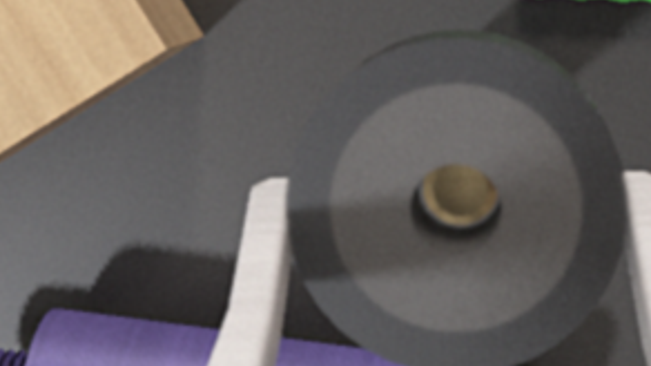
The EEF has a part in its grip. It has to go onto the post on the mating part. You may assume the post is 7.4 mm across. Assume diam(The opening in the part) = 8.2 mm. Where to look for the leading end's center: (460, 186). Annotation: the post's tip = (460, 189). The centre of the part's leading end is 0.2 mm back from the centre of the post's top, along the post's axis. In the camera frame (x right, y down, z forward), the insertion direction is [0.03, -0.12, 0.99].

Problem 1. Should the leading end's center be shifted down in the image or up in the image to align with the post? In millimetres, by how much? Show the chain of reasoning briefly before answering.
Leading end at (460, 186), post at (460, 189)
Gap along the axis ≈ 0.2 mm
Pushed straight on, it lands at (460, 185)
Its miss has a component of 3.5 px up in the image
Scale that way ≈ 10.15 px/mm
Offset = 3.5 / 10.15 = 0.3 mm
Answer: Down, 0.3 mm
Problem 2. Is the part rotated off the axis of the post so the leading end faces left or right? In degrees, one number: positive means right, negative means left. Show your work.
Leading end at (460, 186)
10 mm back along its center line: (456, 207)
If it were straight, that would be at (456, 207)
The difference has a component of 0.0 px right
At about 11.15 px/mm, that's 0.0 / 11.15 = 0.0 mm
Its back end leans asin(0.0 / 10) = 0° that way
Answer: 0
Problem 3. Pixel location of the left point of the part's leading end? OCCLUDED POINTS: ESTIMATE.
(303, 185)
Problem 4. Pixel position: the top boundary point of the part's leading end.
(460, 29)
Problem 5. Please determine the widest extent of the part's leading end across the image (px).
314 px
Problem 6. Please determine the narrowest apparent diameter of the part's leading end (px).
307 px
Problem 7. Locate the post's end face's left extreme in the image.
(432, 189)
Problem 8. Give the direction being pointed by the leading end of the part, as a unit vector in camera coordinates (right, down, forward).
[0.03, -0.12, 0.99]
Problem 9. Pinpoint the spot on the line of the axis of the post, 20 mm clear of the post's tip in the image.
(451, 235)
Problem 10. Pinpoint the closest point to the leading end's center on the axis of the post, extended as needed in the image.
(460, 189)
